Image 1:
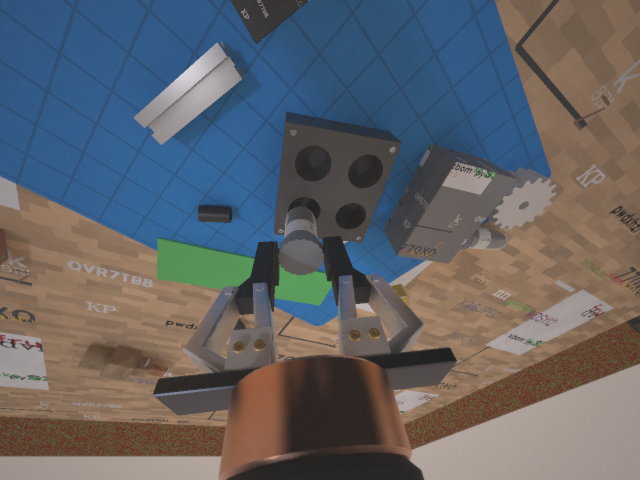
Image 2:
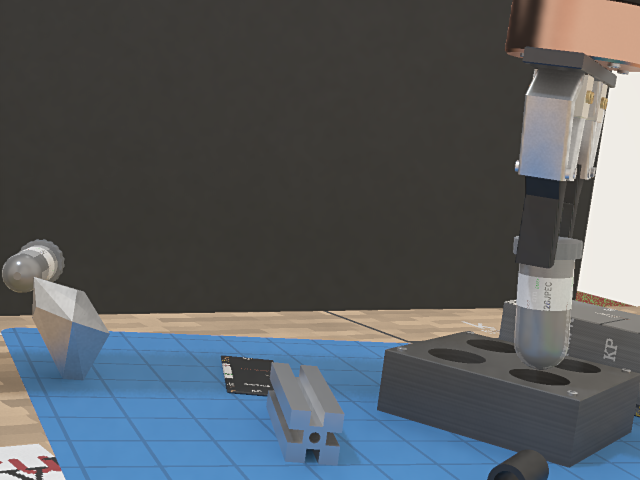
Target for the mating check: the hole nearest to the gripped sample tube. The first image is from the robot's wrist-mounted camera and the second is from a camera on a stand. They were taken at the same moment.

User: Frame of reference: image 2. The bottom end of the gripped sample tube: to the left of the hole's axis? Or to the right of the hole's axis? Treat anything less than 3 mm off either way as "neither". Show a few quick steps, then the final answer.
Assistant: Tip at (539, 368), hole at (539, 377)
Gap along the axis ≈ 4.4 mm
Pushed straight in, it lands at (537, 378)
Its miss has a component of 1.4 px left
Scale that way ≈ 2.37 px/mm
Offset = 1.4 / 2.37 = 0.6 mm
=> neither
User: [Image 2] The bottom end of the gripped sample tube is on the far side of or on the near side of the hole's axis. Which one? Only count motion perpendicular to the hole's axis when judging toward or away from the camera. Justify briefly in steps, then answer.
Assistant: Image 2: tip at (539, 368), hole at (539, 377)
Image 1: tip at (300, 214), hole at (304, 211)
Let g be the gap along the axis, d the offset away from image 2's camera, and s the offset to the right in image 2
s ≈ -0.6 mm
In image 2 it looks 3.5 mm out along the axis: 0.98 g + 0.21 d = 3.5
In image 1 it looks -3.5 mm across the axis (right is positive): 1.0 d + 0.09 s = -3.5
Solving: g = 4.3 mm, d = -3.4 mm
=> near side
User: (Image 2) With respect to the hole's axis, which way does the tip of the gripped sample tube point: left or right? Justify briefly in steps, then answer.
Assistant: Tip at (539, 368)
30 mm back along its center line: (544, 300)
If it were straight, that would be at (550, 300)
The difference has a component of 5.9 px left
At about 2.4 px/mm, that's 5.9 / 2.4 = 2.5 mm
Its back end leans asin(2.5 / 30) = 5° that way, so its tip points right
=> right
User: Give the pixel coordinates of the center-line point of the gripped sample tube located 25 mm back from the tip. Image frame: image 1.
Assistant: (300, 231)
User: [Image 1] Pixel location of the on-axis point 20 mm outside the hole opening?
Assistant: (306, 225)
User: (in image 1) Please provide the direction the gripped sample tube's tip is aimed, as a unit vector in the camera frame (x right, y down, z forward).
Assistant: [-0.06, -0.58, 0.81]
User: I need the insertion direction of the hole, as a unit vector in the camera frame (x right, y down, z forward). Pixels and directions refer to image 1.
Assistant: [-0.10, -0.64, 0.76]
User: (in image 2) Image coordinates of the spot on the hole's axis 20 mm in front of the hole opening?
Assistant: (546, 332)
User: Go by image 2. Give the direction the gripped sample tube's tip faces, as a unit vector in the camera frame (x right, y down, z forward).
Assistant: [-0.04, 0.99, 0.13]
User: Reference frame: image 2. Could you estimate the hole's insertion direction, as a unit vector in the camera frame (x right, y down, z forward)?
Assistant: [-0.13, 0.98, 0.12]
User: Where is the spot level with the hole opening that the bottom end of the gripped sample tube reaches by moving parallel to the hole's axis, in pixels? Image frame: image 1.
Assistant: (300, 211)
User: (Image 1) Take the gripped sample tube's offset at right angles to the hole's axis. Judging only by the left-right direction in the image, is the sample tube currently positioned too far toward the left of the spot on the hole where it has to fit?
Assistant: Yes
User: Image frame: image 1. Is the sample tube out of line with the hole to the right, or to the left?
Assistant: left
